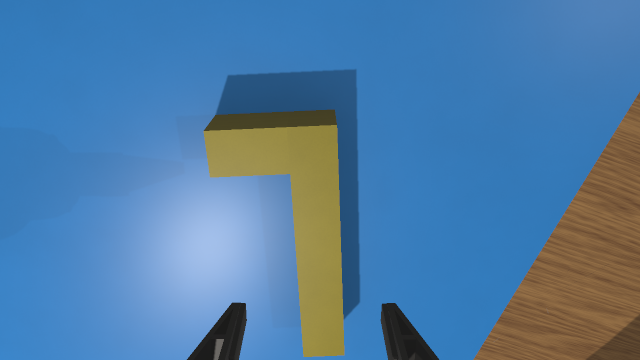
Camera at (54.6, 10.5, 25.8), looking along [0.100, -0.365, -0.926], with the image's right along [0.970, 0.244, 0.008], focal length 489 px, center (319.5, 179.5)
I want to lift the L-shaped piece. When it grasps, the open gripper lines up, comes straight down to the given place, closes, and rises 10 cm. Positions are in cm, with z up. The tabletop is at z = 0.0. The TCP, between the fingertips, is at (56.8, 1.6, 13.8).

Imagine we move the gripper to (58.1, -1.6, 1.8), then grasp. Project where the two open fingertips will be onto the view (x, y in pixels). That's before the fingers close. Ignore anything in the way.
(288, 225) and (360, 225)

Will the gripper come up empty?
No.

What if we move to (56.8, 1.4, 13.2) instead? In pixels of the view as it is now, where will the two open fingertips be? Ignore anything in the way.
(248, 302) and (376, 303)
